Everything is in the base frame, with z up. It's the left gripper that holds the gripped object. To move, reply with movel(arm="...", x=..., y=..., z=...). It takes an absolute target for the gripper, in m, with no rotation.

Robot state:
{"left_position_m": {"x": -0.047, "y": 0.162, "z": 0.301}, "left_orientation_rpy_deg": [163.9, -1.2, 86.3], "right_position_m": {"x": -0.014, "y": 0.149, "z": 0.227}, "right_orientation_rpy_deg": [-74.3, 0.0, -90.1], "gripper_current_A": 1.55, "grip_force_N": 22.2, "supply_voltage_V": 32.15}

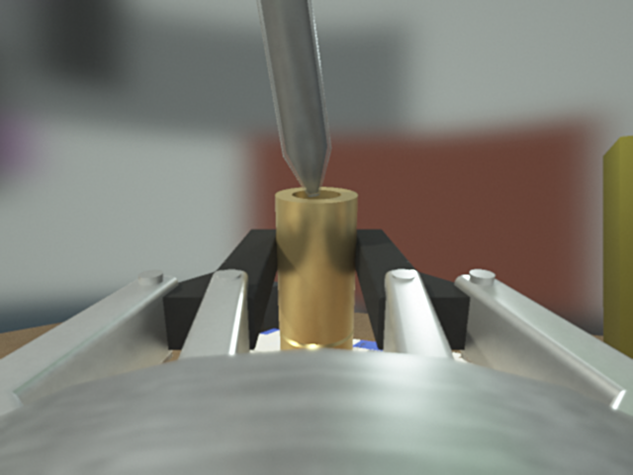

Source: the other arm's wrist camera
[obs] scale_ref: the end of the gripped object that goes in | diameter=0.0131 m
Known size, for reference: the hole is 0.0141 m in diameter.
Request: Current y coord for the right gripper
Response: 0.149 m
